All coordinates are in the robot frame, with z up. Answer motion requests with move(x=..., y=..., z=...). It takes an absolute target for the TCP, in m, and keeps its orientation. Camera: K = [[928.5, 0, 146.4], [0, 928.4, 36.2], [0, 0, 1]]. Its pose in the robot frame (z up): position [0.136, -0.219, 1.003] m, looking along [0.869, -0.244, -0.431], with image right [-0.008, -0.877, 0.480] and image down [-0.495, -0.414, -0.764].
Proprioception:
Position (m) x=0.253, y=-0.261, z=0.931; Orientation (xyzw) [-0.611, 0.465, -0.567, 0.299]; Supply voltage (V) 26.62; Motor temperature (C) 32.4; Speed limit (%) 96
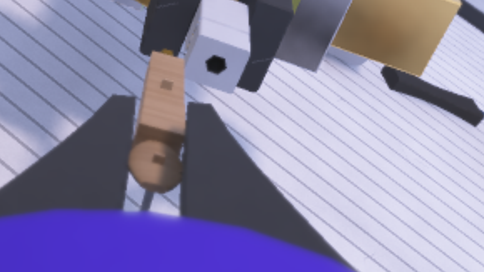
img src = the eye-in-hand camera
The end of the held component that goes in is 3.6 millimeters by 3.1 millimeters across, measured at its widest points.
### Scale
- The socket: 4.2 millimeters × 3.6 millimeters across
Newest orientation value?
[-0.611, 0.465, -0.567, 0.299]
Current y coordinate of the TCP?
-0.261 m
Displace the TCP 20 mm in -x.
move(x=0.233, y=-0.261, z=0.931)
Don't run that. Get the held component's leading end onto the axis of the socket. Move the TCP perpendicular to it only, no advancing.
move(x=0.252, y=-0.271, z=0.934)
